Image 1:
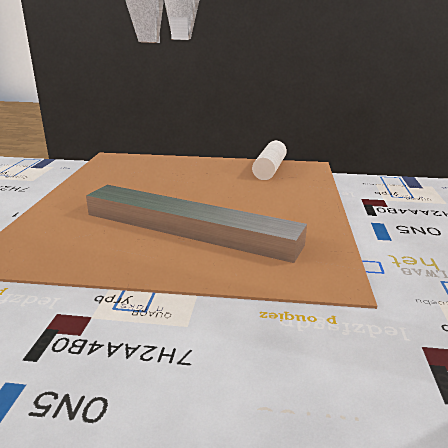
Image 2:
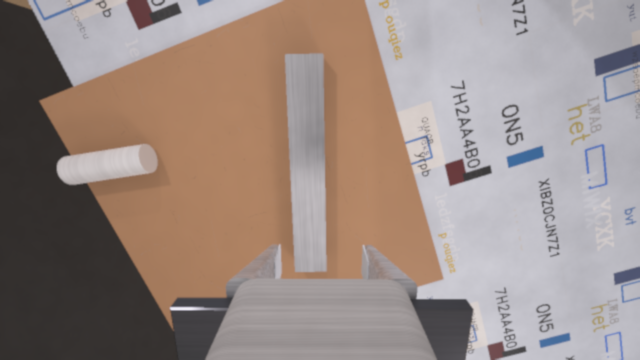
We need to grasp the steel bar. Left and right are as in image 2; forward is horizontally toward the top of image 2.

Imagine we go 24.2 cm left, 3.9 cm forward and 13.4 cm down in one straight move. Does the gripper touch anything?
No.
